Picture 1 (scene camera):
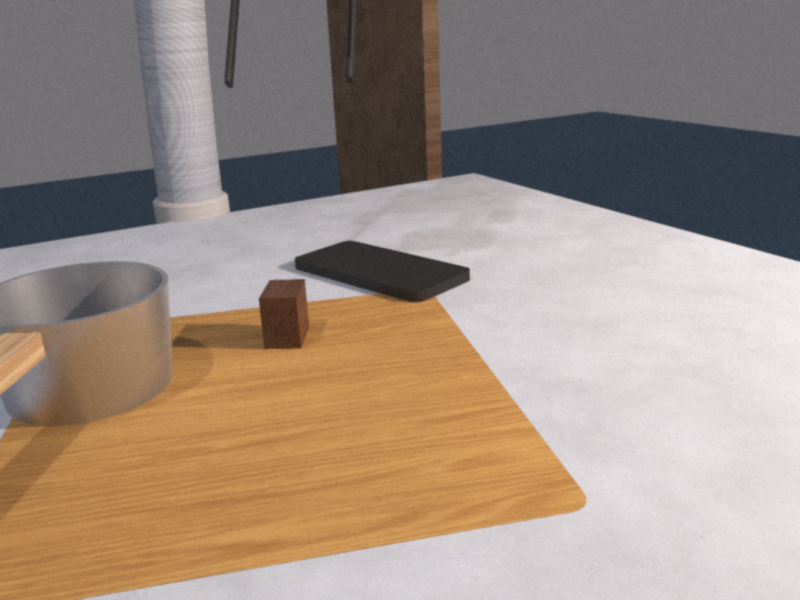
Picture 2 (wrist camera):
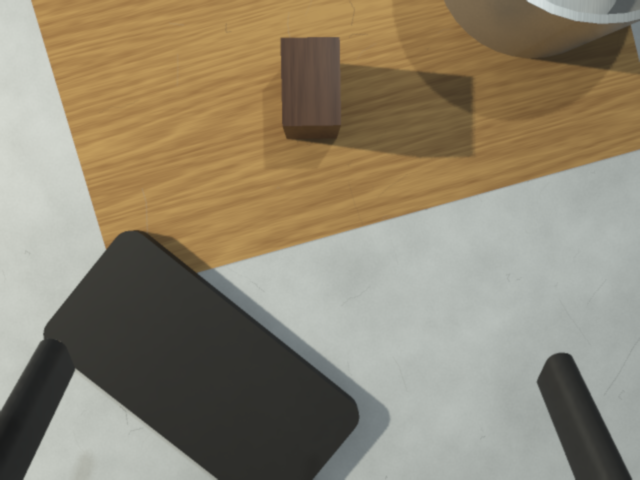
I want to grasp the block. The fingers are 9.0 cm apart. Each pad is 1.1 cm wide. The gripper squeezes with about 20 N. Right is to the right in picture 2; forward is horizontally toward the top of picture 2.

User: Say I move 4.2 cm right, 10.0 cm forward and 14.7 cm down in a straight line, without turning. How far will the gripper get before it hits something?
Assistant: About 16.6 cm
